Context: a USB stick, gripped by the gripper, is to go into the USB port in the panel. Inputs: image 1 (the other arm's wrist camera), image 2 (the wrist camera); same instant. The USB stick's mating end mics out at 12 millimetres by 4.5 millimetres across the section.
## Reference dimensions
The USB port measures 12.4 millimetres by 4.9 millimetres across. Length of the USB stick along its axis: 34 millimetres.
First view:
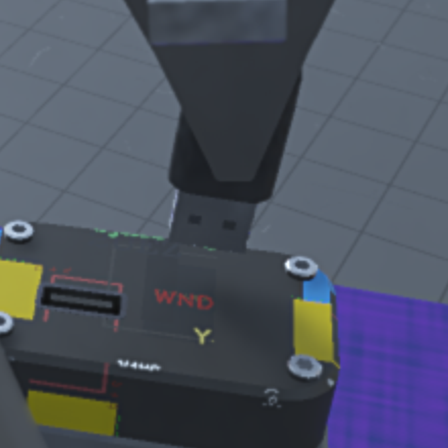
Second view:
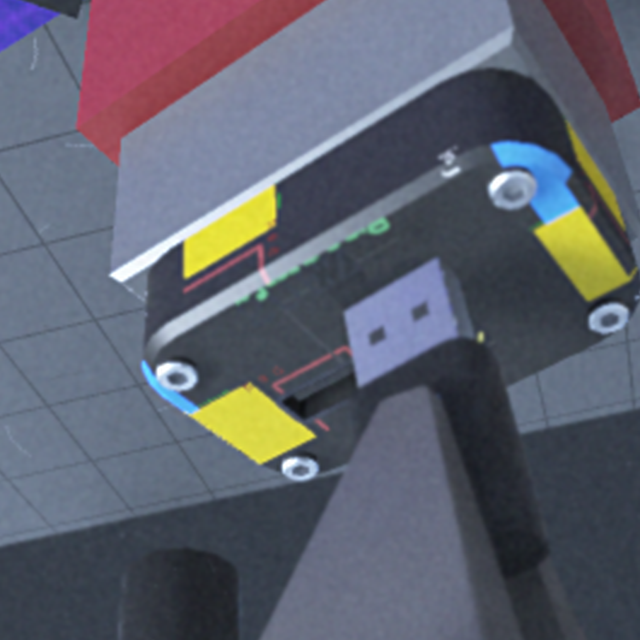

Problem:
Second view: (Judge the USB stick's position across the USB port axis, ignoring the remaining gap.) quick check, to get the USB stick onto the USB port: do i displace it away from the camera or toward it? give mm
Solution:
away from the camera, 20.4 mm

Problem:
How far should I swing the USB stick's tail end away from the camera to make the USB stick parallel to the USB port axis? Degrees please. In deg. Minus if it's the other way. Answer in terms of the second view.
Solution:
-2.3

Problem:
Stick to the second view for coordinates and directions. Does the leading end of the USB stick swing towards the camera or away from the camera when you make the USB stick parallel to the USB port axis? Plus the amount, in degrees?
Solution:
Away, 2.3 degrees

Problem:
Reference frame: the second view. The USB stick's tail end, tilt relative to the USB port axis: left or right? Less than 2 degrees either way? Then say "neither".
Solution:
Right

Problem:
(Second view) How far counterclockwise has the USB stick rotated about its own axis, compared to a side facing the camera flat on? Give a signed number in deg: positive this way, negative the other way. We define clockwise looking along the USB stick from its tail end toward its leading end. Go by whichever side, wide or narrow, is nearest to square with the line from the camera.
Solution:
+23.7

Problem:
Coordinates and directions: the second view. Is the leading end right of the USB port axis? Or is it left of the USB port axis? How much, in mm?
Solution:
Right, 8.9 mm

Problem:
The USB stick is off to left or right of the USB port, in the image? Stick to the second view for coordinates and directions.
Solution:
Right
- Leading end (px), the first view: [206, 239]
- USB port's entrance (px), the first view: [81, 300]
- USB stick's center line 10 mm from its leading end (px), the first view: [217, 192]
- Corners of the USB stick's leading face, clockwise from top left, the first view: [169, 223], [245, 236], [244, 255], [167, 242]
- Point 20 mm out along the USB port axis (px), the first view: [91, 199]
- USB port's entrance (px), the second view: [331, 390]
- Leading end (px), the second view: [400, 294]
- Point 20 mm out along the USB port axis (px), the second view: [341, 524]
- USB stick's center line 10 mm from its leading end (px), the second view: [417, 366]
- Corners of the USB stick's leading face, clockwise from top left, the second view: [342, 310], [437, 255], [459, 278], [366, 331]
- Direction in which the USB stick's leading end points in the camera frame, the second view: [-0.19, -0.82, 0.54]
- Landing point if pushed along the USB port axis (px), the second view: [396, 260]
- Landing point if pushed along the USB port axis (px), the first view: [202, 264]

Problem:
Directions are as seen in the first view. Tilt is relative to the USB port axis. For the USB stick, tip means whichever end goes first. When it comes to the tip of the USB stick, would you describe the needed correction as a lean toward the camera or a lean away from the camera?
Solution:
Toward

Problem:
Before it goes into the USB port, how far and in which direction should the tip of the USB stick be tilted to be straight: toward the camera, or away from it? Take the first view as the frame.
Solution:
4.2° toward the camera
